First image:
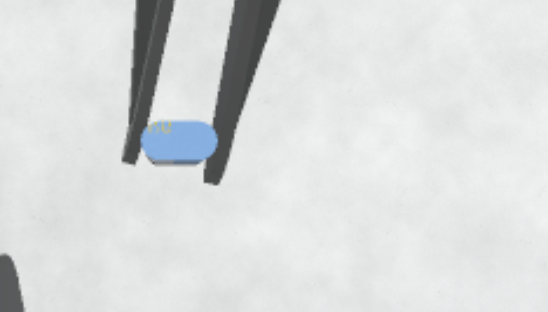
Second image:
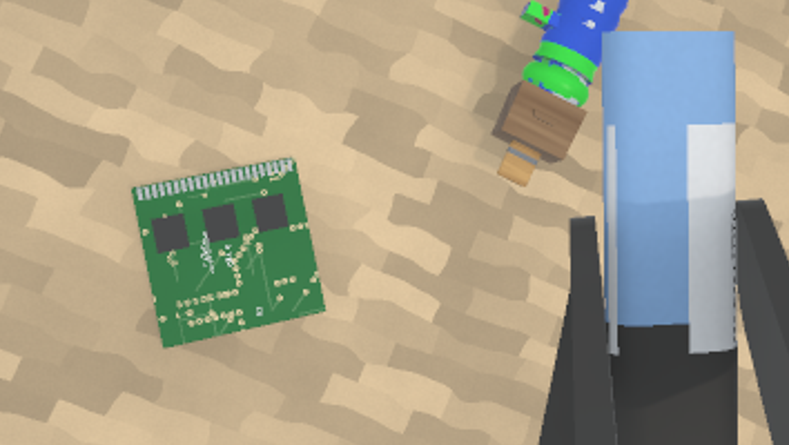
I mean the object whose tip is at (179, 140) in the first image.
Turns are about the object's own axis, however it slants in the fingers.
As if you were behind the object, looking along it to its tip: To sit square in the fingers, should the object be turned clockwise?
No
